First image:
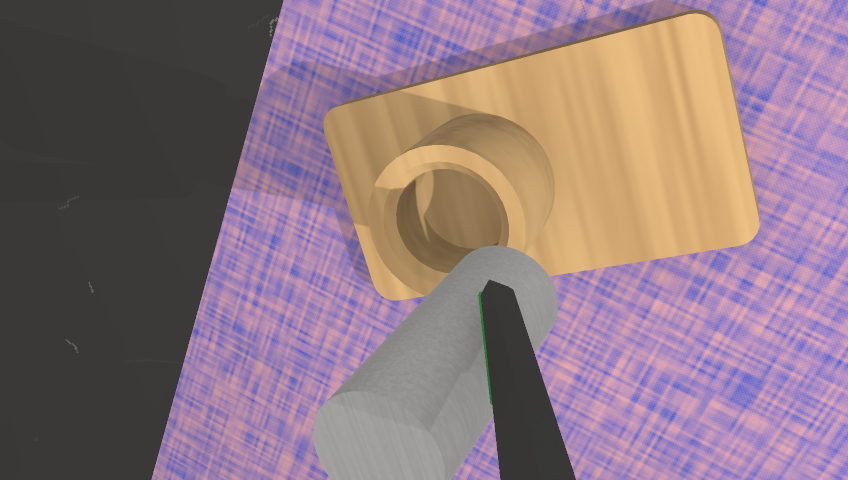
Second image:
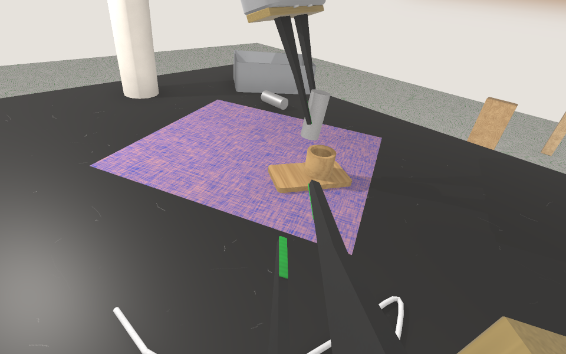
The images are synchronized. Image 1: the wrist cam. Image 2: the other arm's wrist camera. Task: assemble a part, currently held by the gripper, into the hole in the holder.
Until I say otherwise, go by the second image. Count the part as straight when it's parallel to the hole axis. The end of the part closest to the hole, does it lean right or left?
It leans left.

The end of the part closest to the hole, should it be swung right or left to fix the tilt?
It should be swung right.

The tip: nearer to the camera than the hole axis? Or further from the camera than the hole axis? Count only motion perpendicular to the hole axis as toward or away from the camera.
further

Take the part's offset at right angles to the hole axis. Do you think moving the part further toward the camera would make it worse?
No

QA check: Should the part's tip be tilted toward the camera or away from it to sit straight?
The tip should be tilted 5° away from the camera.

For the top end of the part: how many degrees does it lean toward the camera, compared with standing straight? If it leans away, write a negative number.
-5°
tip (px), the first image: (503, 297)
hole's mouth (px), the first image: (444, 225)
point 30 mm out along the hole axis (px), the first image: (390, 283)
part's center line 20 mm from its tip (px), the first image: (461, 350)
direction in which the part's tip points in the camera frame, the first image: [0.43, -0.39, 0.82]
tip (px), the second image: (309, 136)
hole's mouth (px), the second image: (321, 151)
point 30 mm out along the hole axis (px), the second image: (326, 126)
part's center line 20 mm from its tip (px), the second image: (313, 119)
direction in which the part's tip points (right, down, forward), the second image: [-0.20, 0.86, 0.47]
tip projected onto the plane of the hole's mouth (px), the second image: (307, 147)
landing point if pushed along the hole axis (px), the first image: (520, 271)
